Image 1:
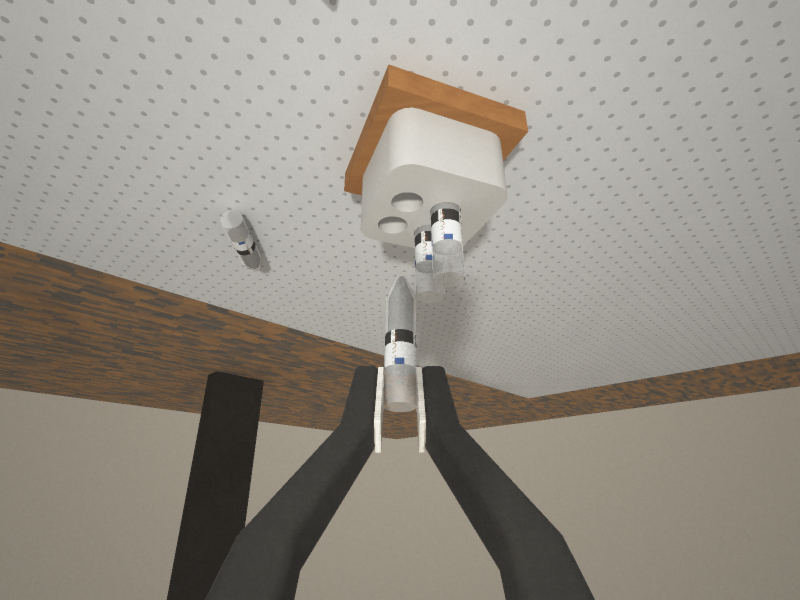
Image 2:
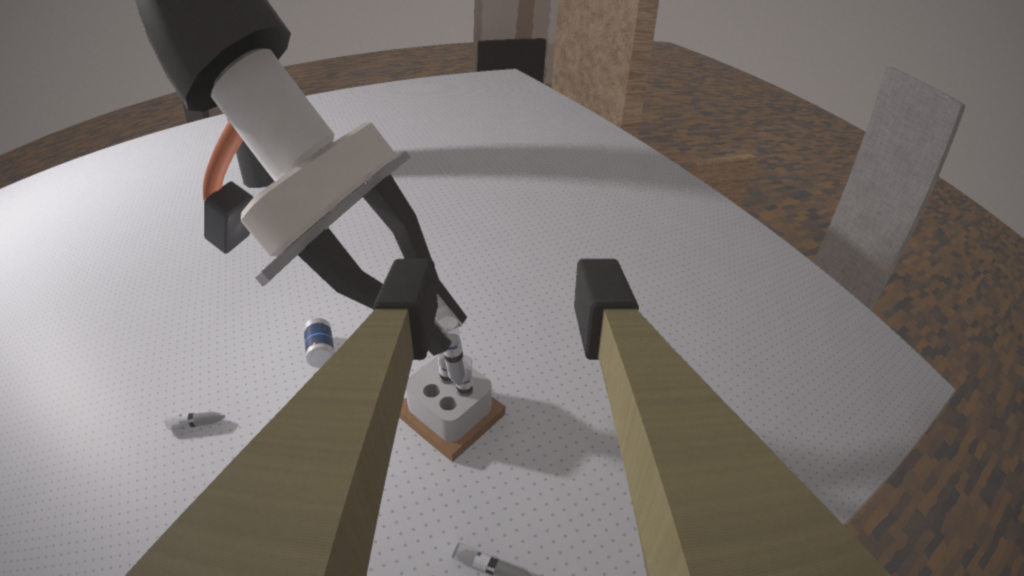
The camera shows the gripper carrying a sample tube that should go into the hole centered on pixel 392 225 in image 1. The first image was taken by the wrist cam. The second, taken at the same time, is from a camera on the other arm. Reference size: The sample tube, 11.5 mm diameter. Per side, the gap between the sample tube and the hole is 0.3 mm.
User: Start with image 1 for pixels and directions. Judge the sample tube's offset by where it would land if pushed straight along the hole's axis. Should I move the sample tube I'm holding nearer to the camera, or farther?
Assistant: I should move it nearer.

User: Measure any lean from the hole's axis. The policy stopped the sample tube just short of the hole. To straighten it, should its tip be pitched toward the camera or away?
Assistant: Its tip should be pitched toward the camera.

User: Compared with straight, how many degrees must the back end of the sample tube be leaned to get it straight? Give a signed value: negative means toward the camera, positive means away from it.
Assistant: +6°

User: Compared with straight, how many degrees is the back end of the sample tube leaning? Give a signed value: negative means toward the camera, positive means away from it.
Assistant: -6°

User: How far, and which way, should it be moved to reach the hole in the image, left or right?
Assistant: 3.6 mm left
